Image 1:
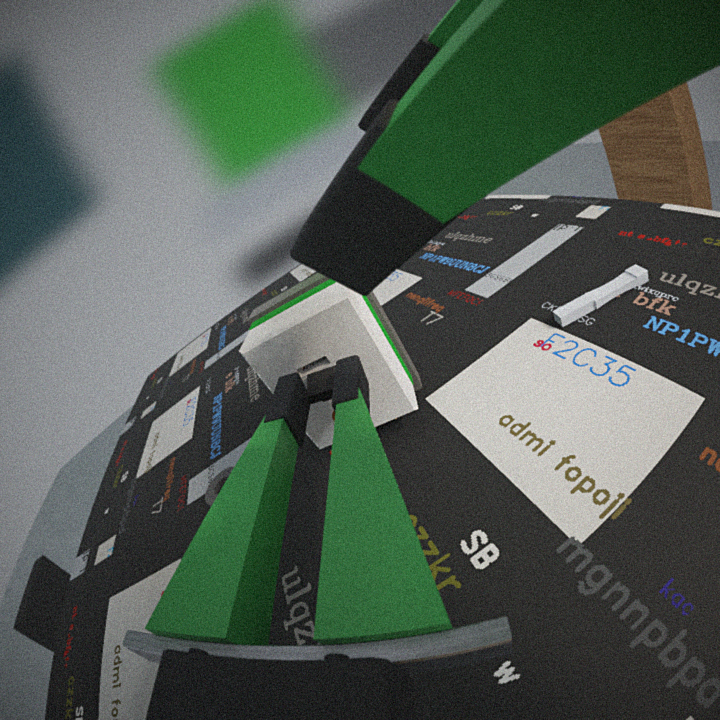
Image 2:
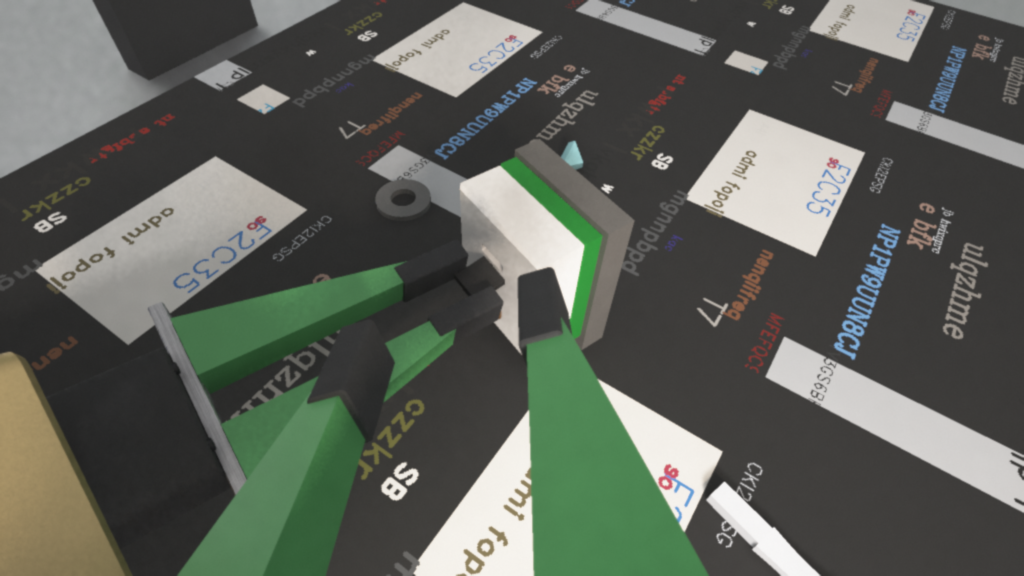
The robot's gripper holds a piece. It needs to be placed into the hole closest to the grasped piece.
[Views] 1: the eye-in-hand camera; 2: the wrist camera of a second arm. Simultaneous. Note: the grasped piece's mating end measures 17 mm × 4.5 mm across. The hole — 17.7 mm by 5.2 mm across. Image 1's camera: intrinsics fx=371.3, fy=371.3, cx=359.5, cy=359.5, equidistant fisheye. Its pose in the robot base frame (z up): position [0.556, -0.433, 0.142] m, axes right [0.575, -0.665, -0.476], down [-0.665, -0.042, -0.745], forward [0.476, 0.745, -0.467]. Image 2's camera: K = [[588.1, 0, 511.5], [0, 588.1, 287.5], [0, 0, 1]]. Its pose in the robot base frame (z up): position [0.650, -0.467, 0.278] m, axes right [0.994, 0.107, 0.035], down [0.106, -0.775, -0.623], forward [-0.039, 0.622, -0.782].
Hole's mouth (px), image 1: [313, 366]
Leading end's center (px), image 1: [323, 372]
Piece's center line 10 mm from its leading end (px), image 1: [324, 385]
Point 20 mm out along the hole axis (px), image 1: [309, 390]
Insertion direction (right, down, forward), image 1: [-0.02, -0.52, 0.85]
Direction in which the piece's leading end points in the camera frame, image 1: [-0.11, -0.58, 0.81]
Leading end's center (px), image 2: [494, 269]
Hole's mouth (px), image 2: [492, 257]
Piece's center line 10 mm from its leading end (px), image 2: [478, 280]
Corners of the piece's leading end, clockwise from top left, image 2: [483, 255], [505, 280], [505, 284], [483, 259]
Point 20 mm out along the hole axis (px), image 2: [456, 276]
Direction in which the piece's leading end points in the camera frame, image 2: [0.78, -0.54, 0.33]
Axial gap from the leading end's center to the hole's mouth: 0.8 mm
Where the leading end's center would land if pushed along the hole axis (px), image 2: [495, 269]
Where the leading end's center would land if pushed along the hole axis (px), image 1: [324, 371]
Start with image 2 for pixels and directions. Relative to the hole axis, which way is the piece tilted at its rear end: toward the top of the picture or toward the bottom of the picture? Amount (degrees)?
5.8 deg down
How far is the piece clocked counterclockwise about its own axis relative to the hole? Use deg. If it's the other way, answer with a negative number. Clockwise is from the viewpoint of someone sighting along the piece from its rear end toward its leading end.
-10.3
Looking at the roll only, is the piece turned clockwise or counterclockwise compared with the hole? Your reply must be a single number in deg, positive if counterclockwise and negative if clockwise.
-10.3
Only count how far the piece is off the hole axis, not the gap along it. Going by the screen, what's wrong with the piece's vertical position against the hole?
It's low
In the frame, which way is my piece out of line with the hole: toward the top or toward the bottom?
bottom
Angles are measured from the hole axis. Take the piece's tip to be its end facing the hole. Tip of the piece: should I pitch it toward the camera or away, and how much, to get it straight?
Away, 3.2°
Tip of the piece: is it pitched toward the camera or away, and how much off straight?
Toward, 3.2°
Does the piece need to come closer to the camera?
Yes.
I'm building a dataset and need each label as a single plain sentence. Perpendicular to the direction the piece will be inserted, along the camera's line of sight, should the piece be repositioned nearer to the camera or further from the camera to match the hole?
It should be repositioned nearer to the camera.
